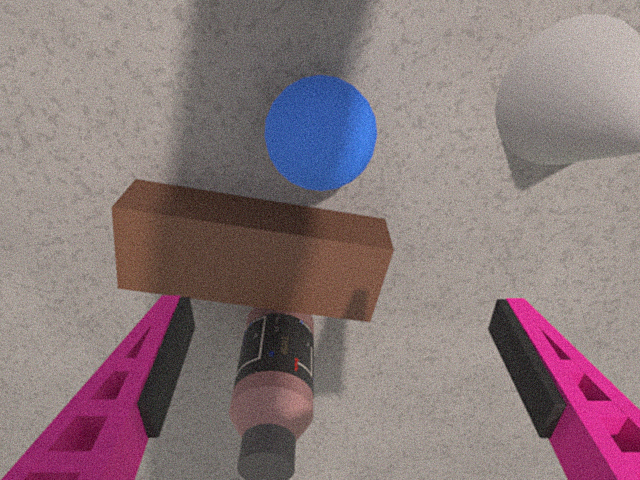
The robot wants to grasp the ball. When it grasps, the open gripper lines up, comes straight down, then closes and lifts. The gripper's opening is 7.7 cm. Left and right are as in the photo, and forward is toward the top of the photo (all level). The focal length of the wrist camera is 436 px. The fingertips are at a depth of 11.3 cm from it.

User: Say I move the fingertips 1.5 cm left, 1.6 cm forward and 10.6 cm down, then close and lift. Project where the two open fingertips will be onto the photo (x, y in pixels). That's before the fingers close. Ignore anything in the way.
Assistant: (210, 125) and (383, 128)

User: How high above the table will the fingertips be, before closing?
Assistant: 3.2 cm

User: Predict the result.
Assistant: It's held firmly, and lifts cleanly.

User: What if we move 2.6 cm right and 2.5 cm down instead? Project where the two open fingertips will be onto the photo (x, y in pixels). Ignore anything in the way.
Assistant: (299, 257) and (549, 259)

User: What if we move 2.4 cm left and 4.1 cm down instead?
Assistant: (150, 230) and (379, 233)

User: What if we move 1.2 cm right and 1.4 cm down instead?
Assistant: (247, 278) and (515, 280)

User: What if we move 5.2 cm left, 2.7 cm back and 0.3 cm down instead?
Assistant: (31, 375) and (293, 376)

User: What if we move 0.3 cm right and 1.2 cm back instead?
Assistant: (210, 344) and (493, 346)
